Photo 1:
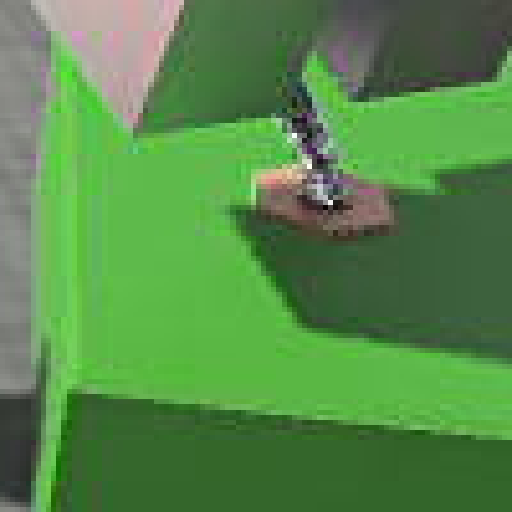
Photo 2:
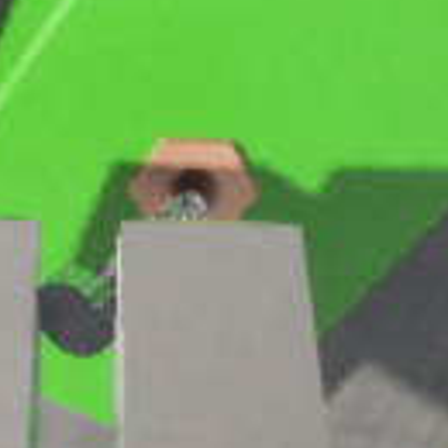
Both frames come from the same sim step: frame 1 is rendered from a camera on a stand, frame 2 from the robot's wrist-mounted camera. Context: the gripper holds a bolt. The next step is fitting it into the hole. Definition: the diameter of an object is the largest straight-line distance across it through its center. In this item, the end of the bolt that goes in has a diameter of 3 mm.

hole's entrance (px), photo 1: (322, 196)
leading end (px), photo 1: (329, 191)
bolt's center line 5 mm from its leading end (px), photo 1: (310, 146)
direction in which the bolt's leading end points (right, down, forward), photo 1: [0.38, 0.65, 0.66]
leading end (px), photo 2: (191, 203)
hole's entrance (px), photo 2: (192, 191)
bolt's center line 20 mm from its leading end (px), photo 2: (73, 316)
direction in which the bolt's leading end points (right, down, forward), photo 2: [0.55, -0.41, 0.73]
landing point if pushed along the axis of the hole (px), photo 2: (190, 198)
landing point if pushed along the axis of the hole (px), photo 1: (327, 201)
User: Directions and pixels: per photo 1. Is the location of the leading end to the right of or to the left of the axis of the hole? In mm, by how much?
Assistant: right, 0.4 mm
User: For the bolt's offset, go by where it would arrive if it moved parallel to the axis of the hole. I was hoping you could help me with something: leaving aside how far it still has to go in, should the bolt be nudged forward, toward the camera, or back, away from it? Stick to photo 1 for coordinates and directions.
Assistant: back
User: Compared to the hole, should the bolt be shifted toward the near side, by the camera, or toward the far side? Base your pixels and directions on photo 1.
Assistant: Toward the far side, 0.7 mm.
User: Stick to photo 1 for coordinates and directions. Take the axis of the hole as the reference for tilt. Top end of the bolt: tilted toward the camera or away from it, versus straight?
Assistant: Toward
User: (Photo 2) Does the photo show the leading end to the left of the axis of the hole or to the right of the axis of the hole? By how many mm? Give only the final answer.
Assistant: left, 0.2 mm
